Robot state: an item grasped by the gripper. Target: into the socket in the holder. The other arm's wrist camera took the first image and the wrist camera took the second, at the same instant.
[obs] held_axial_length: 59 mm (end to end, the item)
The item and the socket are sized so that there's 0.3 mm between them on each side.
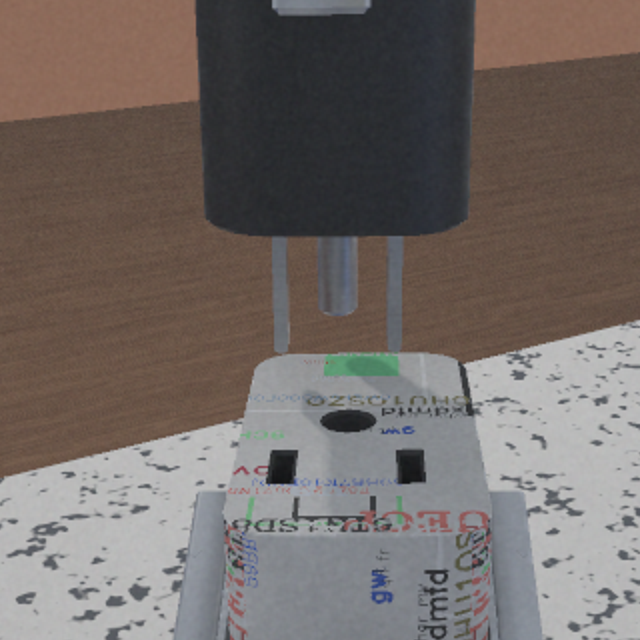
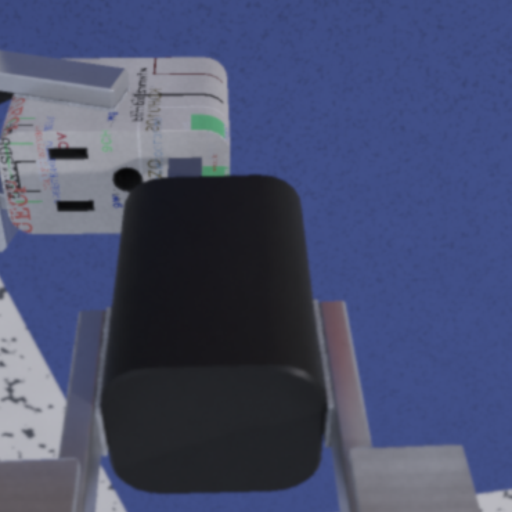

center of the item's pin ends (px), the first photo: [337, 327]
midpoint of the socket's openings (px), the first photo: [347, 444]
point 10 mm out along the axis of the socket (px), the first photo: [346, 353]
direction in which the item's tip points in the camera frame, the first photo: [-0.01, 0.93, 0.36]
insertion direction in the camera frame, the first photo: [0.00, 0.94, 0.35]
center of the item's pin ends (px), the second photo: [214, 186]
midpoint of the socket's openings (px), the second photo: [98, 180]
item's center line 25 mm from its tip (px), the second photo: [214, 273]
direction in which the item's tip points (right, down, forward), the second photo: [-0.01, -0.64, 0.76]
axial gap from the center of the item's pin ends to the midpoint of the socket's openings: 4 mm
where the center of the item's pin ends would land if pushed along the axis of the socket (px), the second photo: [213, 172]
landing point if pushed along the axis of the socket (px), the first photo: [338, 362]
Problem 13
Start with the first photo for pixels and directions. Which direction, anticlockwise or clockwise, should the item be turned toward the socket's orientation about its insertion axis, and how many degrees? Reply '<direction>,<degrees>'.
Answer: clockwise,2
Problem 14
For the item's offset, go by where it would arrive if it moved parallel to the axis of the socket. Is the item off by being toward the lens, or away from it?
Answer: Away from the lens, 23 mm.
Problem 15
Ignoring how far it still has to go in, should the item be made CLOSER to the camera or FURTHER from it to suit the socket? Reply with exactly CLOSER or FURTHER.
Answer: CLOSER
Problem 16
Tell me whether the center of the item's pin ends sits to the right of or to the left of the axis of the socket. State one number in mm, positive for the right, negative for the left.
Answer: -1
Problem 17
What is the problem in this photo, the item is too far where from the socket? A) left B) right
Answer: A
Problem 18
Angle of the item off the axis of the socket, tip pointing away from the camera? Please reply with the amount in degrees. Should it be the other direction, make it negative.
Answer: 1
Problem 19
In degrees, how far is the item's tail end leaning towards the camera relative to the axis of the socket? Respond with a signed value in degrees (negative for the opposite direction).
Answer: 1
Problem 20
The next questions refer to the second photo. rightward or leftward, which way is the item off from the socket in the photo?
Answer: rightward
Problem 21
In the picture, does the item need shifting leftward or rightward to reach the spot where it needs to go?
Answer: It needs shifting leftward.
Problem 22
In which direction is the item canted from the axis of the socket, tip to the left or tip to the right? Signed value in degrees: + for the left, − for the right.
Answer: -1
